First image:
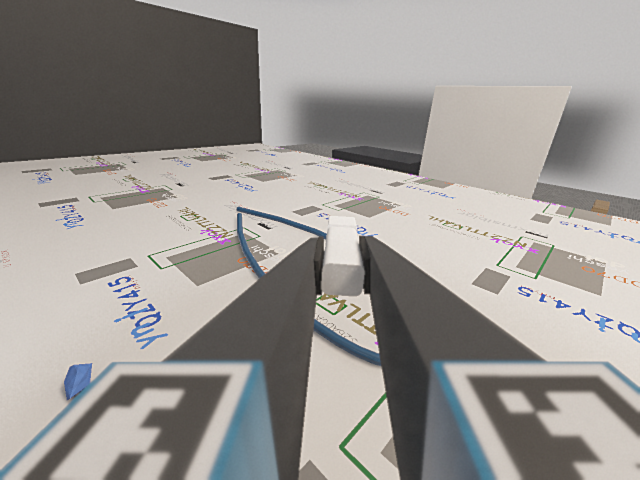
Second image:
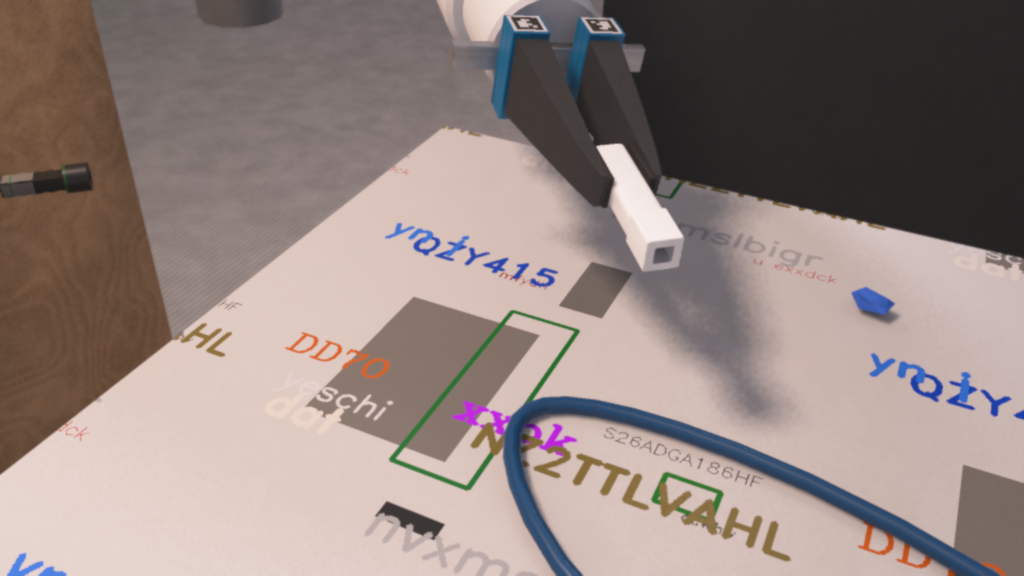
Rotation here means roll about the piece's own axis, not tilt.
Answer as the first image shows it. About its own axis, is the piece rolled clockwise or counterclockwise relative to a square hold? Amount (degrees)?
clockwise, 6°
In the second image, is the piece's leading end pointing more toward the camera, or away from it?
toward
